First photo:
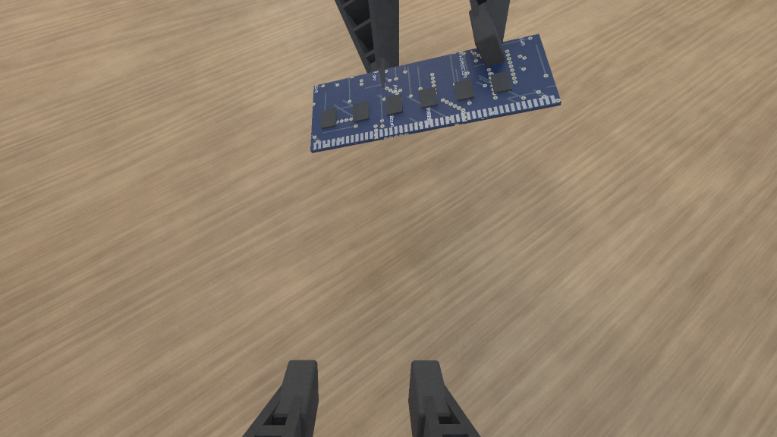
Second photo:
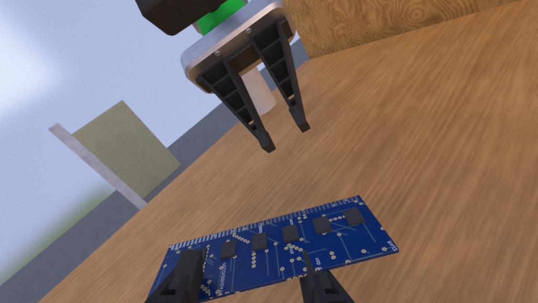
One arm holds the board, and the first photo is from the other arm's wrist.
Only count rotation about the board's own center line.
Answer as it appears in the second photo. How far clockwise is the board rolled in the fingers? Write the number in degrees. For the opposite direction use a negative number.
-18.0

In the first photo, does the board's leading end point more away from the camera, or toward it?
toward

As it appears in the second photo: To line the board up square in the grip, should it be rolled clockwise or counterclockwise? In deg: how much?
clockwise, 18.0 degrees

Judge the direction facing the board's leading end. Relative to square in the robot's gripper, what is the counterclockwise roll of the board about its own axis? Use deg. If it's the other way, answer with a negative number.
-18.0

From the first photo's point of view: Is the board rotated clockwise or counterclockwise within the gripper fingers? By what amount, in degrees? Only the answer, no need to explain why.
clockwise, 18.0 degrees
